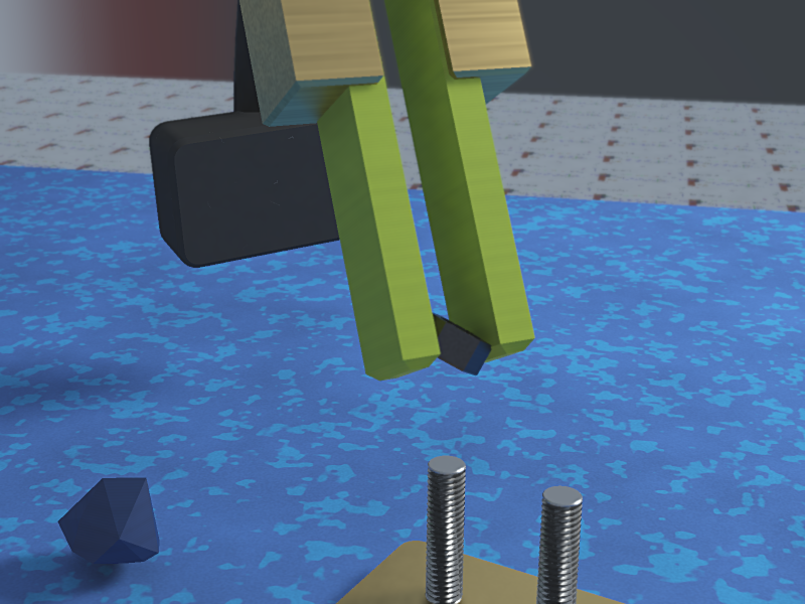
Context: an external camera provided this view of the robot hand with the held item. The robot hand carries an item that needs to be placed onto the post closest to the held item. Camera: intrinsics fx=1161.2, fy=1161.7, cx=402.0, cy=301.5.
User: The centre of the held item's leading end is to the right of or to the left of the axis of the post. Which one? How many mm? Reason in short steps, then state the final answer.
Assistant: Lower end at [443, 358], post at [446, 463]
Gap along the axis ≈ 23.3 mm
Pushed straight on, it lands at [441, 465]
Its miss has a component of 5.1 px to the left
Scale that way ≈ 4.95 px/mm
Offset = 5.1 / 4.95 = 1.0 mm
Answer: 1.0 mm left
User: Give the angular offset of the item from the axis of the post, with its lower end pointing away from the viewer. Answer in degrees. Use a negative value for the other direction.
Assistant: -17
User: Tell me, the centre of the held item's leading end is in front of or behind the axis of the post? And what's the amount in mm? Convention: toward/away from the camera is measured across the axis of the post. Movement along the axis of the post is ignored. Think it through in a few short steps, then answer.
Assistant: Lower end at [443, 358], post at [446, 463]
Gap along the axis ≈ 23.3 mm
Pushed straight on, it lands at [441, 465]
Its miss has a component of 2.1 px toward the viewer
Scale that way ≈ 2.29 px/mm
Offset = 2.1 / 2.29 = 0.9 mm
Answer: 0.9 mm in front
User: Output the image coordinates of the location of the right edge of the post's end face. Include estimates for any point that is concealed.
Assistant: [465, 464]
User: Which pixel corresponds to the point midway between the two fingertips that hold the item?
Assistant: [450, 366]
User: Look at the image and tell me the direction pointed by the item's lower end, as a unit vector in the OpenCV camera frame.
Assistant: [-0.48, 0.87, 0.05]
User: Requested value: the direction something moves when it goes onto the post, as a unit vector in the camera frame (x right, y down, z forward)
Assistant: [-0.01, 0.94, 0.33]
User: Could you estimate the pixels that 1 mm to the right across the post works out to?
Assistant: 4.9
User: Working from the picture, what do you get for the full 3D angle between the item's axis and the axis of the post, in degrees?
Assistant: 32
